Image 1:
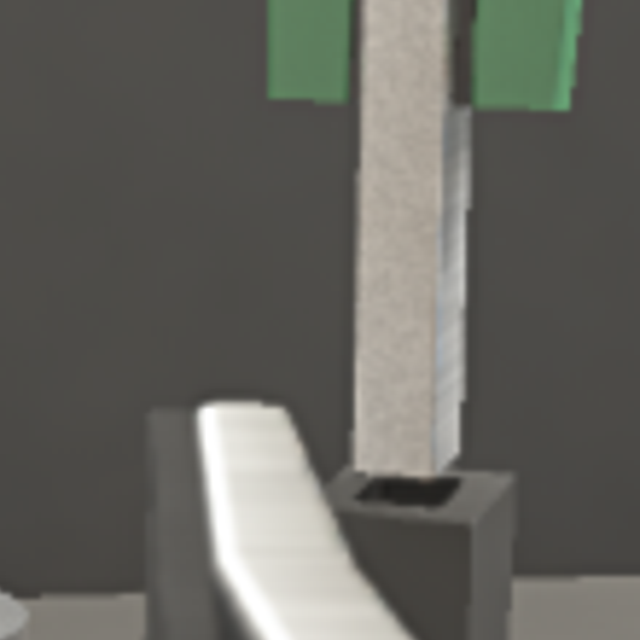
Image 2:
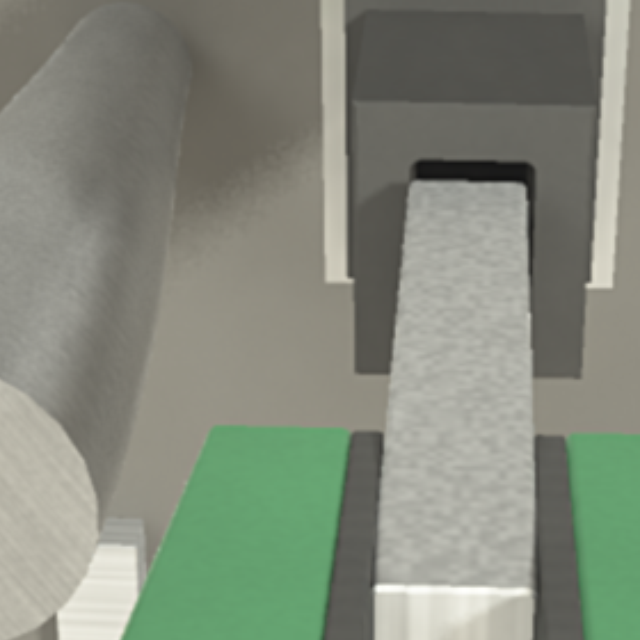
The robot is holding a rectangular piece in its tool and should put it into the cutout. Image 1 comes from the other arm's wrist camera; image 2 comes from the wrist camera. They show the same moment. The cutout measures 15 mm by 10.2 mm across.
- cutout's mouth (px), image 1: (409, 489)
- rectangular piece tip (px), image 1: (406, 463)
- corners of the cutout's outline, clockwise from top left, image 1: (348, 500), (380, 471), (468, 479), (440, 508)
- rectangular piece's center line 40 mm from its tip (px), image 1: (416, 104)
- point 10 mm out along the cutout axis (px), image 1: (412, 402)
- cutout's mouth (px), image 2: (471, 246)
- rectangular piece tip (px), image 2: (466, 262)
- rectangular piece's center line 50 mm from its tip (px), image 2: (455, 599)
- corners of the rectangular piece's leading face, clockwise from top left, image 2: (409, 179), (526, 182), (520, 342), (408, 339)
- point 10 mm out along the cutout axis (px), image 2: (470, 298)
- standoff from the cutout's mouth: 3.0 mm
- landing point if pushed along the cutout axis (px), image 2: (466, 248)
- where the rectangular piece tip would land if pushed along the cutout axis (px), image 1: (405, 489)
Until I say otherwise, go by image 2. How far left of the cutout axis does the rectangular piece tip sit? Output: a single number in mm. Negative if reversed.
0.4
